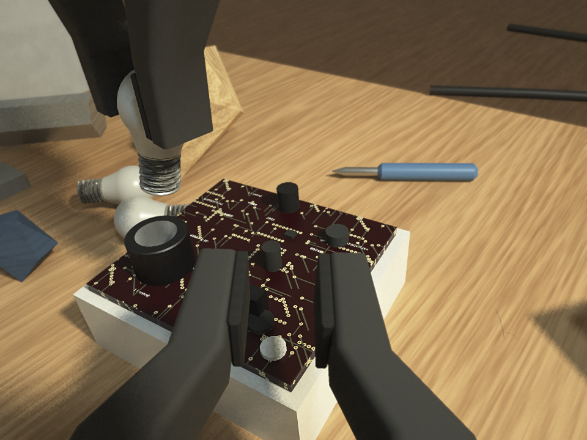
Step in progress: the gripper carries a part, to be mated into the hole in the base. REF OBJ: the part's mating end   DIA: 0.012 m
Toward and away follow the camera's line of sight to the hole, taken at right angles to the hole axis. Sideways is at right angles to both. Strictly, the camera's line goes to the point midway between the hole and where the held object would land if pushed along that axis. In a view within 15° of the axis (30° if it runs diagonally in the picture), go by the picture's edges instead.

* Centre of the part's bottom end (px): (160, 186)
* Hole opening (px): (156, 233)
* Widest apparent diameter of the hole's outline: 44 px
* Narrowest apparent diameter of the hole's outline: 24 px
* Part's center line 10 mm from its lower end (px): (159, 155)
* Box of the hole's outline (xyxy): [134, 220, 177, 246]
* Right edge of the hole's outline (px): (176, 227)
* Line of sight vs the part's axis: 61°
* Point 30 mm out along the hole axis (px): (128, 145)
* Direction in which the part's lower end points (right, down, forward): [-0.13, 0.84, 0.53]
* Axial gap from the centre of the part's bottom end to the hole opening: 14 mm
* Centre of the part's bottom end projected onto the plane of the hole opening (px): (171, 224)
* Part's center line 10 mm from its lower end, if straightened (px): (152, 156)

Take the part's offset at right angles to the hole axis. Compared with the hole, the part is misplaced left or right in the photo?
Right

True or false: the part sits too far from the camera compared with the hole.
True

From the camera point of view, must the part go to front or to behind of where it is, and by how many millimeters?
To front, 2 mm

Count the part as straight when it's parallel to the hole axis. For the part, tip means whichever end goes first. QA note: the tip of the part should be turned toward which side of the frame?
Right

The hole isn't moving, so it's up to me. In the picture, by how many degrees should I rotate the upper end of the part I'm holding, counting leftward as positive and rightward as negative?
12°
